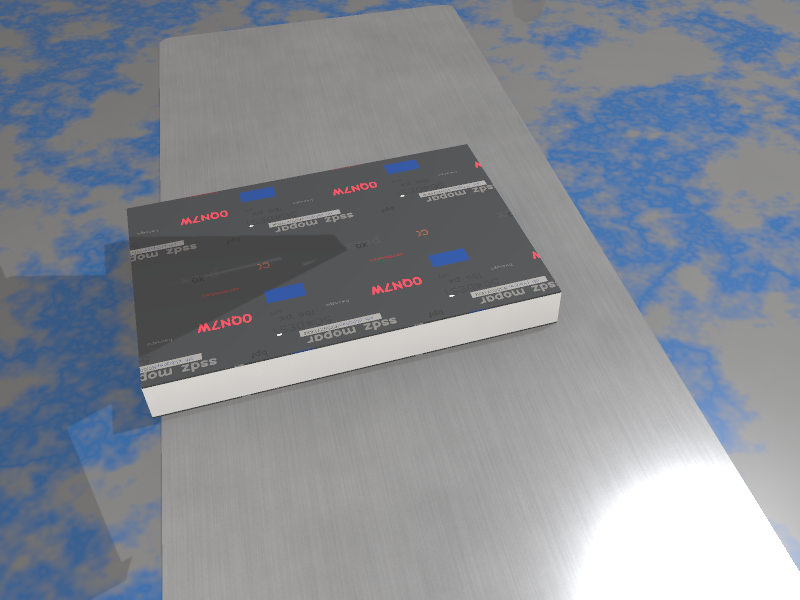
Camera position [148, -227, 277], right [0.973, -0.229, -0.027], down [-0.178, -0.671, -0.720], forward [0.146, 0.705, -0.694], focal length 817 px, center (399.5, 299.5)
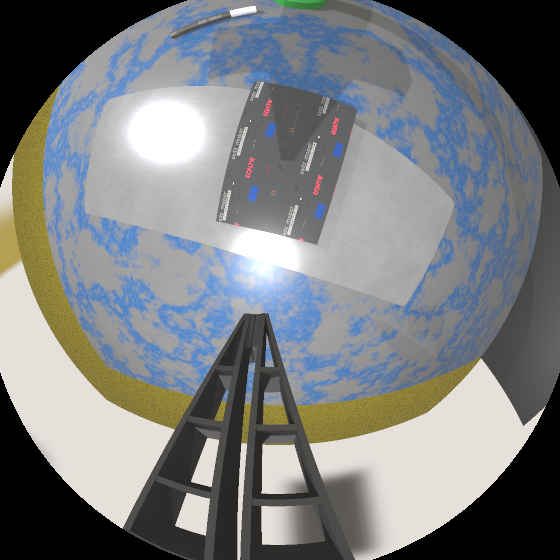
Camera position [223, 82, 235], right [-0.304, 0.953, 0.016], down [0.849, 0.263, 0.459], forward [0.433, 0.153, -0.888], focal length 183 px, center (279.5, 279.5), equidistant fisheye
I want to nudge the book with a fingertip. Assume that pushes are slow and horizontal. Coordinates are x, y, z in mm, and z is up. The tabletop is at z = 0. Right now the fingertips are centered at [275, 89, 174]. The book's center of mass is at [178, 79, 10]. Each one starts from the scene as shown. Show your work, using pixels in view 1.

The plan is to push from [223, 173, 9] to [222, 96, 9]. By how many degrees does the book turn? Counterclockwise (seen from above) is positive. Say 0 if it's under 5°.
Center of mass: [331, 262]
Path: [379, 148] to [410, 229]
Looking along the push, its line passes 44 mm left of the center of mass.
Pushing on the left turns it clockwise.
Answer: -21

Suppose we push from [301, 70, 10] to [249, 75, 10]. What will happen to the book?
Center of mass: [331, 262]
Path: [572, 233] to [471, 244]
Looking along the push, its line passes 2 mm right of the center of mass.
That leaves almost no lever to turn it.
Answer: It slides along with almost no turn.
